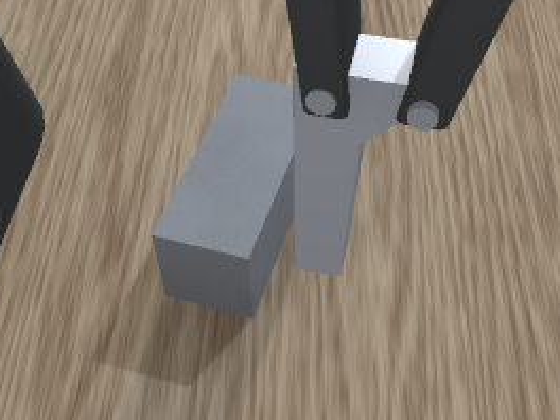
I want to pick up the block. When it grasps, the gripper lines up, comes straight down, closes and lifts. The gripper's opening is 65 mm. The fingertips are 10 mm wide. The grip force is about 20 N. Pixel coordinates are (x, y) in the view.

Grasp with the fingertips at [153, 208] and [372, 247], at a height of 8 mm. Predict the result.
It's held firmly, and lifts cleanly.
